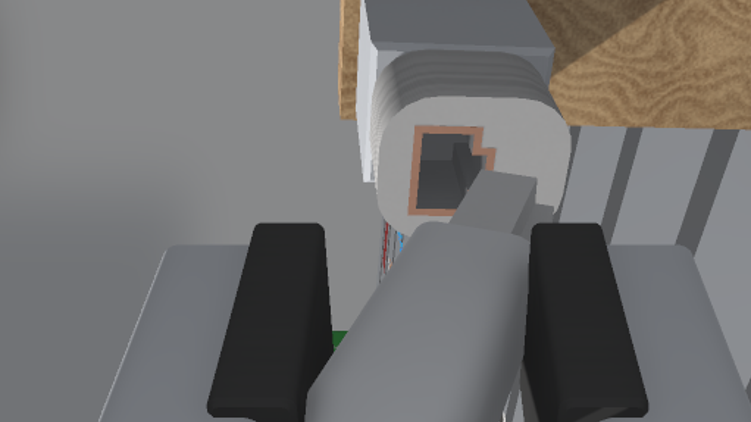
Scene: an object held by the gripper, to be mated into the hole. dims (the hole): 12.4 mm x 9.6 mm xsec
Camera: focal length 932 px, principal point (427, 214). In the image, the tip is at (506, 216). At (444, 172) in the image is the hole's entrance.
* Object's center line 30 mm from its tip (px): (430, 368)
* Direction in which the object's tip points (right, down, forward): [0.30, -0.46, 0.84]
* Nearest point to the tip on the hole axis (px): (470, 270)
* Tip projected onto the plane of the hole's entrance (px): (474, 123)

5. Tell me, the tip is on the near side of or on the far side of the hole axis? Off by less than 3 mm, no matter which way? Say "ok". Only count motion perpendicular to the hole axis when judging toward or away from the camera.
Near side

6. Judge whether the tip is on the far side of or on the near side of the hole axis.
Near side

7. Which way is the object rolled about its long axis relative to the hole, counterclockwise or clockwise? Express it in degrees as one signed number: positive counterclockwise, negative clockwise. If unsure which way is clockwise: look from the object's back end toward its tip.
4

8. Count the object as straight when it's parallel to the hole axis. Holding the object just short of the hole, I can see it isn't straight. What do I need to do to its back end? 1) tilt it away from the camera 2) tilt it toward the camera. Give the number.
1

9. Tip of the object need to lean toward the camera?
Yes

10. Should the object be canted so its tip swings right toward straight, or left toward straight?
Left

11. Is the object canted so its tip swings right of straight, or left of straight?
Right
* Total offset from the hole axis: 0.9 cm
